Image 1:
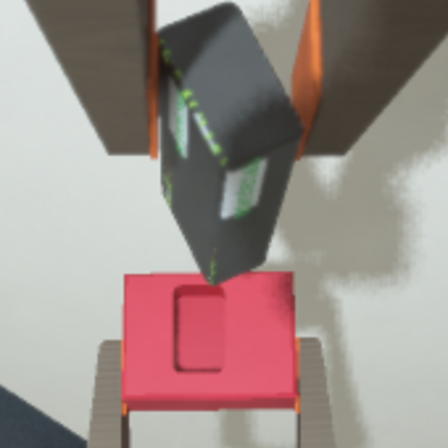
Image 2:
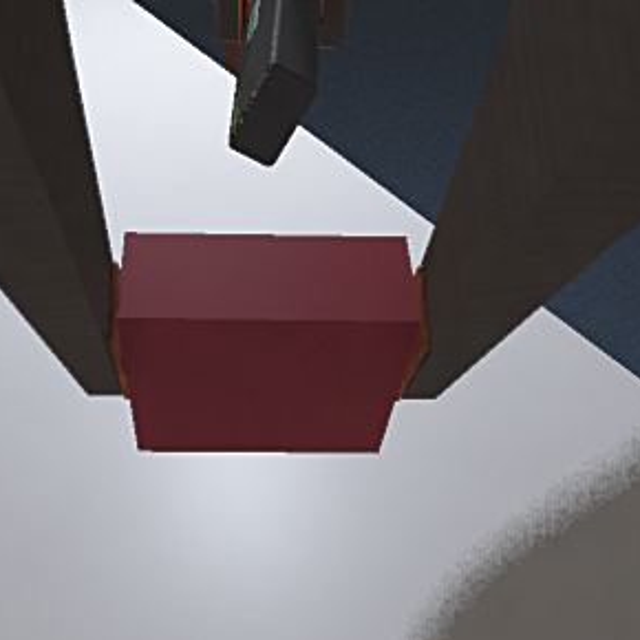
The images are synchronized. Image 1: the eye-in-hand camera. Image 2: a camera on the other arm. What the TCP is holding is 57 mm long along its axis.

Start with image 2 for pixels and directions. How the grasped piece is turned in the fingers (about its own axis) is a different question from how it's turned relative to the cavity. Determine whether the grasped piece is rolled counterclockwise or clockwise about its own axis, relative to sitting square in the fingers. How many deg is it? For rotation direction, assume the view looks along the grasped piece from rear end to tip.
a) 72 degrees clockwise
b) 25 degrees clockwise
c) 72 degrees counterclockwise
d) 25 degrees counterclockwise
d
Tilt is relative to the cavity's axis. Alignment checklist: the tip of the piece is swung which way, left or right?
left
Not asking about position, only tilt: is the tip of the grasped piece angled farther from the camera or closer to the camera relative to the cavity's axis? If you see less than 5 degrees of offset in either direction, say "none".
none
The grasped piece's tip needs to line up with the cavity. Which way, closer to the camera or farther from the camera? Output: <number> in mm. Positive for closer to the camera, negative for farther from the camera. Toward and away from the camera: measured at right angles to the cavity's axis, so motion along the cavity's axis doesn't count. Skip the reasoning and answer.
4.5
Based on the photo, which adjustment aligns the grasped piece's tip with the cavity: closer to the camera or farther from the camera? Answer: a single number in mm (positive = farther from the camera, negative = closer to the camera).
-4.5
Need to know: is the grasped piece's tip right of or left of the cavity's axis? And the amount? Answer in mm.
6.6 mm right
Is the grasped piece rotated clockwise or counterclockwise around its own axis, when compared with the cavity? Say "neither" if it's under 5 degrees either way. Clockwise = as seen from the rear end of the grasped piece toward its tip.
counterclockwise
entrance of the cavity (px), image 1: (198, 328)
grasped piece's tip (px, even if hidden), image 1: (213, 224)
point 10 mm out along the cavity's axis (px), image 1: (196, 319)
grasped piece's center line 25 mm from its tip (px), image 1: (218, 173)
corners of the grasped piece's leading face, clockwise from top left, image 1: (161, 188), (216, 165), (266, 261), (210, 286)
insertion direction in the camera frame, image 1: [0.06, 0.23, 0.97]
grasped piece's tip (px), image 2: (271, 119)
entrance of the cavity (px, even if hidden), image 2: (246, 314)
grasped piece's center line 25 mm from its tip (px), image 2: (276, 62)
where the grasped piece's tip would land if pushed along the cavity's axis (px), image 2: (280, 329)
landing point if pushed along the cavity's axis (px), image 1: (223, 314)
